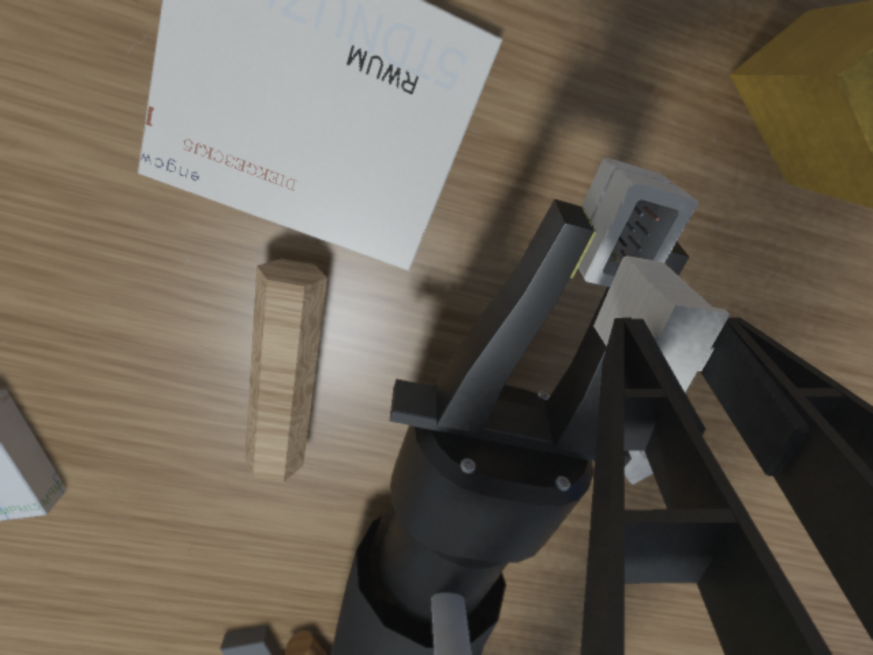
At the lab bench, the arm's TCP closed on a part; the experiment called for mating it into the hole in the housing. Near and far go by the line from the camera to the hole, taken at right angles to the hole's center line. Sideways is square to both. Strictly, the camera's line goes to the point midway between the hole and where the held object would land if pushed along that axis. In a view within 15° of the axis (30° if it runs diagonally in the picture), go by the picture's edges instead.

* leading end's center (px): (628, 296)
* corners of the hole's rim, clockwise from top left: (638, 198), (680, 210), (640, 283), (601, 272)
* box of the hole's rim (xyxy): [601, 198, 680, 283]
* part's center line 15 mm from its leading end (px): (654, 328)
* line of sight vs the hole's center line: 32°
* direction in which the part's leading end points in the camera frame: [-0.06, -0.52, 0.85]
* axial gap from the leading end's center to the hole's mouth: 10 mm
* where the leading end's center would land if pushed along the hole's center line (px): (615, 277)
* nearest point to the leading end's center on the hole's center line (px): (654, 259)
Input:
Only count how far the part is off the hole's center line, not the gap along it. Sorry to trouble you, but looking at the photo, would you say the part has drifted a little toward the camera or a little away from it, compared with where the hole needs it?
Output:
away
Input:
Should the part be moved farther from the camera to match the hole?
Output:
No
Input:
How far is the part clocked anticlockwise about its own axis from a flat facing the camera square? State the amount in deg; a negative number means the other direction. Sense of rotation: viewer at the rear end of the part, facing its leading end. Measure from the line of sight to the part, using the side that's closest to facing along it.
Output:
35
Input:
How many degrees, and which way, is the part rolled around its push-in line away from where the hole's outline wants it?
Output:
4° counterclockwise.
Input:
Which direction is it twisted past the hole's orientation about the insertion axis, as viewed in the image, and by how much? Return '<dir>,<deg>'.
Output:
counterclockwise,4
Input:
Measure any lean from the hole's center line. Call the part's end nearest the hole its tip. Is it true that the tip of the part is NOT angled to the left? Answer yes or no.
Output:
no
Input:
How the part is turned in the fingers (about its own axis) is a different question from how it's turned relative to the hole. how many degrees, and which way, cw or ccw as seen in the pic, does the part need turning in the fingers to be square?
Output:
11° ccw
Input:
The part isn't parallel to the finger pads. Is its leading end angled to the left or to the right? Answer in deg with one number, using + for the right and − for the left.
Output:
-3
